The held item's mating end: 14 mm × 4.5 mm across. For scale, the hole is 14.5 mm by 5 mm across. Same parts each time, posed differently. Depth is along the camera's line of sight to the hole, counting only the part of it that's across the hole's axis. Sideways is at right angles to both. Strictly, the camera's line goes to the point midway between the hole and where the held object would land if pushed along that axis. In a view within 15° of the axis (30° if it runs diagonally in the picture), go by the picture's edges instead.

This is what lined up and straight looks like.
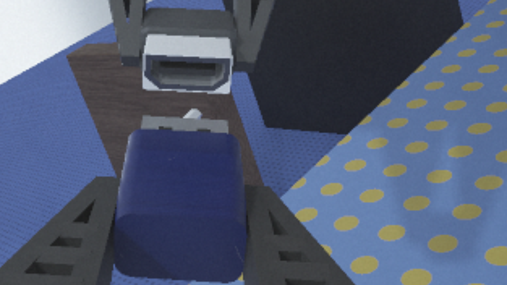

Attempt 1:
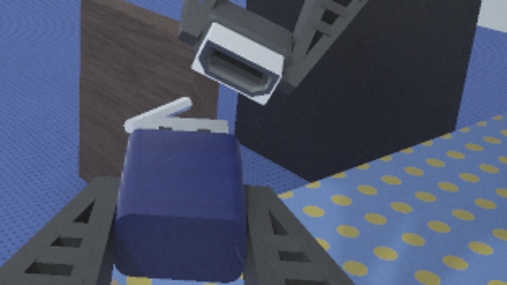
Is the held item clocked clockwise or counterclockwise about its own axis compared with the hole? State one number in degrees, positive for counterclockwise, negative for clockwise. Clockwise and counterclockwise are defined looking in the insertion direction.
22

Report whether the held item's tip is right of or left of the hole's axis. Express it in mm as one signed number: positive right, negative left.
-5.7

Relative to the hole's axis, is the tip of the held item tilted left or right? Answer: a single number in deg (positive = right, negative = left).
-9

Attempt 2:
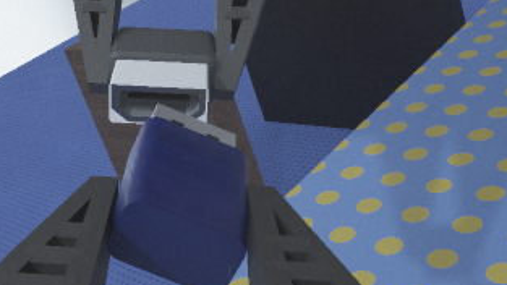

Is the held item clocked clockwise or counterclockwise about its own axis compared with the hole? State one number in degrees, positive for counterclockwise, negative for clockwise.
-20

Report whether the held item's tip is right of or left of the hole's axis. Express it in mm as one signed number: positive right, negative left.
6.0

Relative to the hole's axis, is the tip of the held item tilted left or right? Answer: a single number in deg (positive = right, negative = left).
3

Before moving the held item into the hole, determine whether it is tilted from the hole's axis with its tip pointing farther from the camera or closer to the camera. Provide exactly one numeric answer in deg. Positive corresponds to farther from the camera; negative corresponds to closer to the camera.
0

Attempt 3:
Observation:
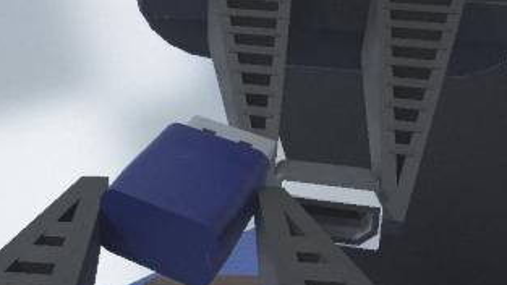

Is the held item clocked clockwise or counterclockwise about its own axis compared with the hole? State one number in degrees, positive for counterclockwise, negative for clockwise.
-9

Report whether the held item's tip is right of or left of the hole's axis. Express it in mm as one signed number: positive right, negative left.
-16.2

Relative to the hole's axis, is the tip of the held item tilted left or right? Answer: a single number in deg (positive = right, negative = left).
14

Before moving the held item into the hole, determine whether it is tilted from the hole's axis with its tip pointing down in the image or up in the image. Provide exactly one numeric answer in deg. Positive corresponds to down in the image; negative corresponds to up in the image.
-16

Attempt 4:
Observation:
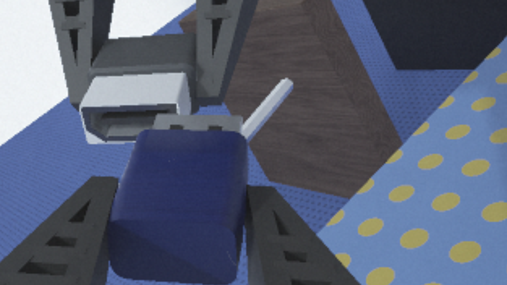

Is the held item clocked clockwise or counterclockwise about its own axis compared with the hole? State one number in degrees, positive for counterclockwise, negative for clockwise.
-4

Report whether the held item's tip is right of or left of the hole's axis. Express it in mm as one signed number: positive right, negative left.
11.2

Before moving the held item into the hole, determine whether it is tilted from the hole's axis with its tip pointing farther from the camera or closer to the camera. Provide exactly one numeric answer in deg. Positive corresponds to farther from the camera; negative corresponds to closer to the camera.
2

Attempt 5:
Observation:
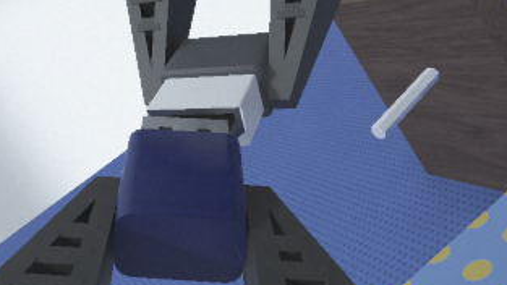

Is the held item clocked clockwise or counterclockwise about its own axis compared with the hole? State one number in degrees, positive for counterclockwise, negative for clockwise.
-16

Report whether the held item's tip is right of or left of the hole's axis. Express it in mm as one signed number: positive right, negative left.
-1.6

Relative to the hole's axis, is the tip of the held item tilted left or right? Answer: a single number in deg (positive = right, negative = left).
-13

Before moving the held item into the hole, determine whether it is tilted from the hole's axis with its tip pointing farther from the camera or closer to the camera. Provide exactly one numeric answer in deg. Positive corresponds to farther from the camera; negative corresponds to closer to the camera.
14

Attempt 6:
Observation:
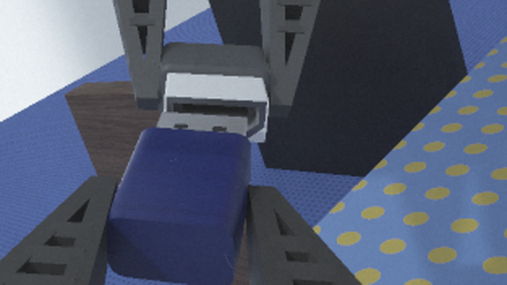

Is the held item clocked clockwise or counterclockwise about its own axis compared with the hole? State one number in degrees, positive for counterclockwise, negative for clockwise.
4

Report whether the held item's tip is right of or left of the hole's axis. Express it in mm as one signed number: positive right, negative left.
-1.9

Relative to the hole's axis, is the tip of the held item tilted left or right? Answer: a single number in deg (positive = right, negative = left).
9

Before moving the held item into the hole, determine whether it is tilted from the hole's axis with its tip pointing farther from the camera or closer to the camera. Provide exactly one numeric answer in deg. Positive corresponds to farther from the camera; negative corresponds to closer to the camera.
-6

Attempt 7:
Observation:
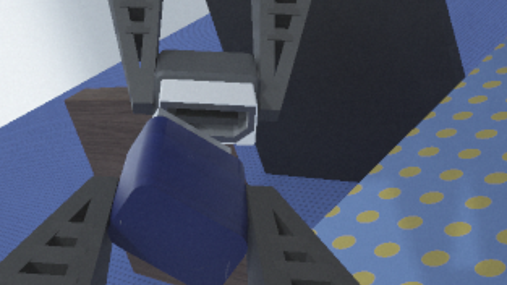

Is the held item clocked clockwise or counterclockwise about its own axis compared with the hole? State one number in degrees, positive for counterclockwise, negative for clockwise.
-28

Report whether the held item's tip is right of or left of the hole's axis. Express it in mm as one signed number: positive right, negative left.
-3.2

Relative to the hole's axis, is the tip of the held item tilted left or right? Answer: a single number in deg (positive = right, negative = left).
2

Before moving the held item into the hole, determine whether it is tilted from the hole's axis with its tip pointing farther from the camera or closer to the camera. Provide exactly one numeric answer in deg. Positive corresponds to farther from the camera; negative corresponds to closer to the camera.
1
